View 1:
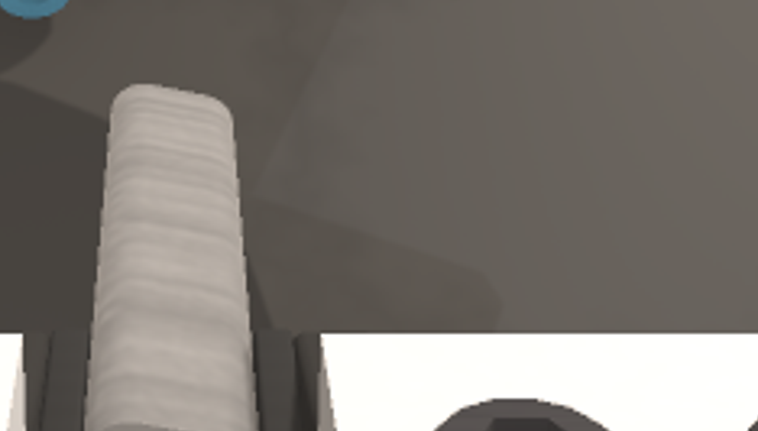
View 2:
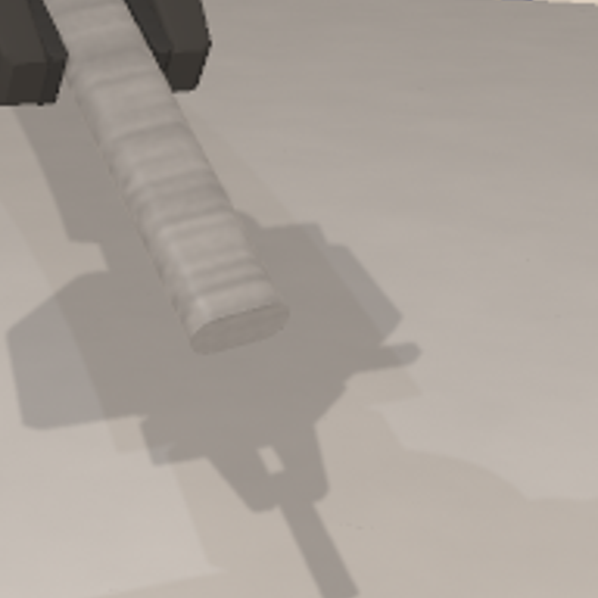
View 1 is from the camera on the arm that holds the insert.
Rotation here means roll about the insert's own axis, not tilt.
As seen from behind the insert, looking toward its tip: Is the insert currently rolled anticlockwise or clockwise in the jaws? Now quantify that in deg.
12 degrees clockwise

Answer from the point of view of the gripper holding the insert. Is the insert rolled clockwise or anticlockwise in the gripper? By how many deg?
12 degrees clockwise
